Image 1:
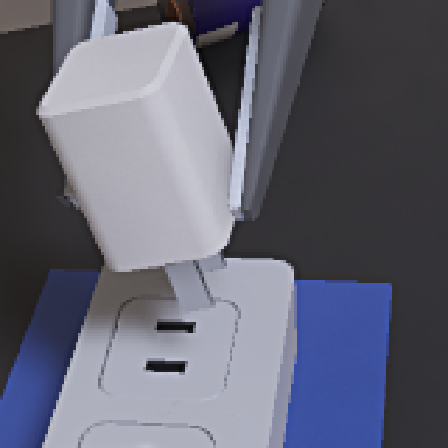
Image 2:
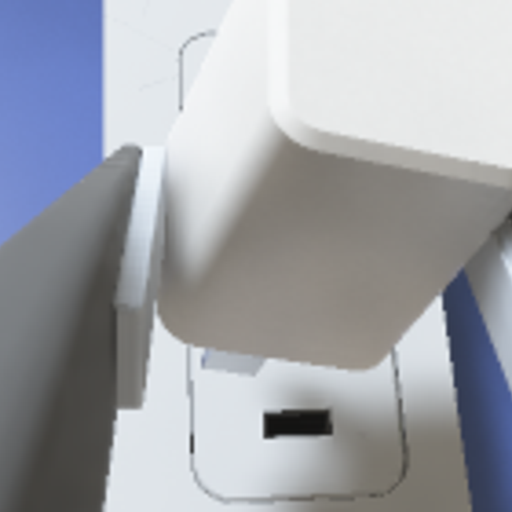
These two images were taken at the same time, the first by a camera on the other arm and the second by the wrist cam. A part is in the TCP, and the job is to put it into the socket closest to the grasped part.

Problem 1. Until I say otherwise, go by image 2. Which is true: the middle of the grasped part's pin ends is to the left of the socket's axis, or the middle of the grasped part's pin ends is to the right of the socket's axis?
Left
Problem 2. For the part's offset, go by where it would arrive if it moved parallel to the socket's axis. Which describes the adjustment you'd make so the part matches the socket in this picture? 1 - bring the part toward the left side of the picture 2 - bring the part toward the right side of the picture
2
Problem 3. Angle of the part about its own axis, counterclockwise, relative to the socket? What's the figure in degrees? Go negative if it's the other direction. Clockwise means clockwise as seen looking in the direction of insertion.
-4
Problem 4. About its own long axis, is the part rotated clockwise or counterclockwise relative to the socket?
Clockwise
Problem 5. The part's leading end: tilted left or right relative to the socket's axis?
Left
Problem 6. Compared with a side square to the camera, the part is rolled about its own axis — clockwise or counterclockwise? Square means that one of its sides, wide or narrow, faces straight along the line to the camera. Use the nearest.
Counterclockwise
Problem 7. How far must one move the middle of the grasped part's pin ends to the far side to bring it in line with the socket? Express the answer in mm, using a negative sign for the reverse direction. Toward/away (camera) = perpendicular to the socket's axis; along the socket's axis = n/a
1
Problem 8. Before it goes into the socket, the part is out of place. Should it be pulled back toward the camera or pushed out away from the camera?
Pushed out
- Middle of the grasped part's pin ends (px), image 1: [206, 289]
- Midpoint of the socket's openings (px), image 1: [170, 346]
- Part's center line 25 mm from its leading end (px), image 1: [164, 189]
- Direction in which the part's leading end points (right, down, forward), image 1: [0.31, 0.83, 0.46]
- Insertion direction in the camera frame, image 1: [0.04, 0.85, 0.52]
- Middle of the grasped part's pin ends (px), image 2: [228, 318]
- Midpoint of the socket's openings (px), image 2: [294, 376]
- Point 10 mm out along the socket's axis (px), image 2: [298, 338]
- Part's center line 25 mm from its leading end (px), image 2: [300, 205]
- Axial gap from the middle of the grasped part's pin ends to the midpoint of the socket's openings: 16 mm
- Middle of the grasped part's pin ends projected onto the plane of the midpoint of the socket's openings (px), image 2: [226, 378]
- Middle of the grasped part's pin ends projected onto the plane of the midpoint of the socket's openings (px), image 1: [210, 348]
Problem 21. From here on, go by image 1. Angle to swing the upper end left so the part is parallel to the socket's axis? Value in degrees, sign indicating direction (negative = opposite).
-16
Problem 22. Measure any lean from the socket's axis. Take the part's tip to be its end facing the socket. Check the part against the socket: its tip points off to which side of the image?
Right
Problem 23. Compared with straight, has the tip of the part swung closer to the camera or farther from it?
closer
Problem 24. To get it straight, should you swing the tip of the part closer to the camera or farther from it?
farther
